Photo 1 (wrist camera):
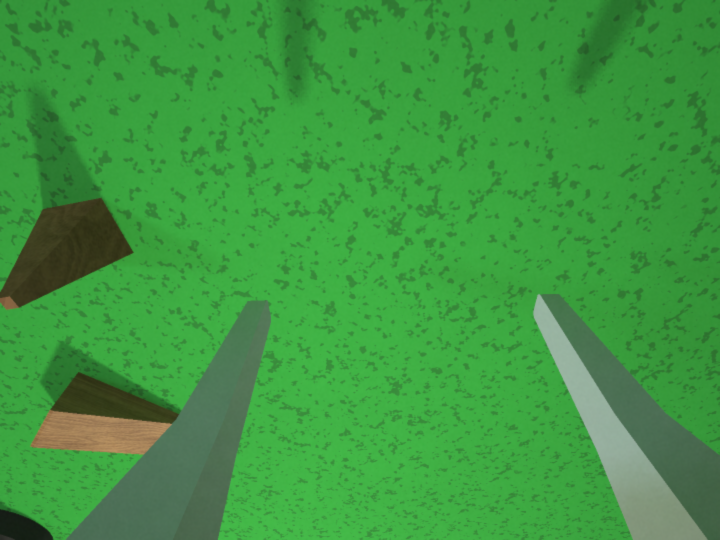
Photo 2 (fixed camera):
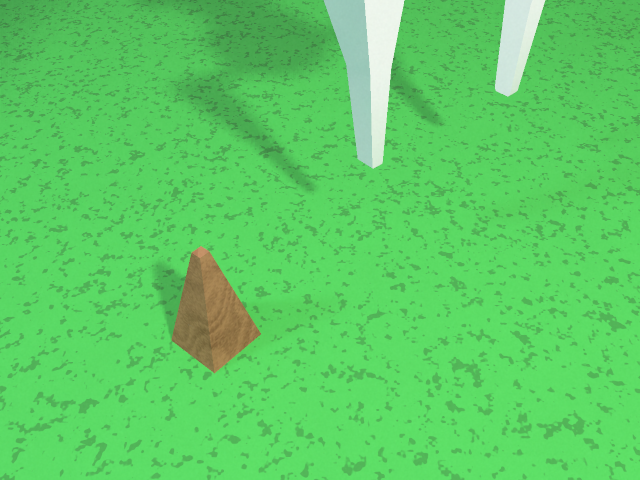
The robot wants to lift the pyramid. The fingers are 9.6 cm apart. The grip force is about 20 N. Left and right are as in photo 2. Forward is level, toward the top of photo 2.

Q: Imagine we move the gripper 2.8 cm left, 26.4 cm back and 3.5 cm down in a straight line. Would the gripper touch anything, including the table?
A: No
